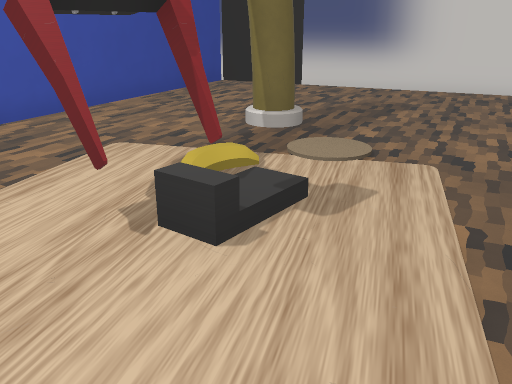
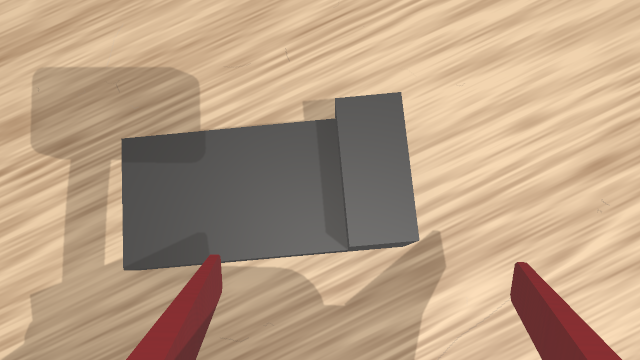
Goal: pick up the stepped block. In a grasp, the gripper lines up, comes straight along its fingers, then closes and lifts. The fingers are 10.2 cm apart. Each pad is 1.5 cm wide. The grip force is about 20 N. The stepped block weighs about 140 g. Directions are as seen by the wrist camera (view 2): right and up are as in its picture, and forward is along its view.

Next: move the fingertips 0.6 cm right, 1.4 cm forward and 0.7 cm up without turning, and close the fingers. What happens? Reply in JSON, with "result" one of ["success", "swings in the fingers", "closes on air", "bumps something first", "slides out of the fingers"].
{"result": "success"}

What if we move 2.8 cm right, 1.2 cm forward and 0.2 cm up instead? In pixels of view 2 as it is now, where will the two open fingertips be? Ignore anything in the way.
[302, 259] and [576, 266]

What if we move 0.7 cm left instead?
[202, 271] and [492, 279]

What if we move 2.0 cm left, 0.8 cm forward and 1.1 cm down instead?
[172, 296] and [450, 304]

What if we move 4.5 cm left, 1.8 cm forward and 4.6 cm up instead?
[115, 145] and [377, 149]

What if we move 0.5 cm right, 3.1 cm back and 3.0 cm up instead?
[219, 188] and [572, 195]

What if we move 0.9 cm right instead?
[246, 271] and [537, 279]

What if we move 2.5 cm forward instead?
[233, 260] and [488, 266]

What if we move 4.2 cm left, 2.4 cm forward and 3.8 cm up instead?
[129, 165] and [383, 170]
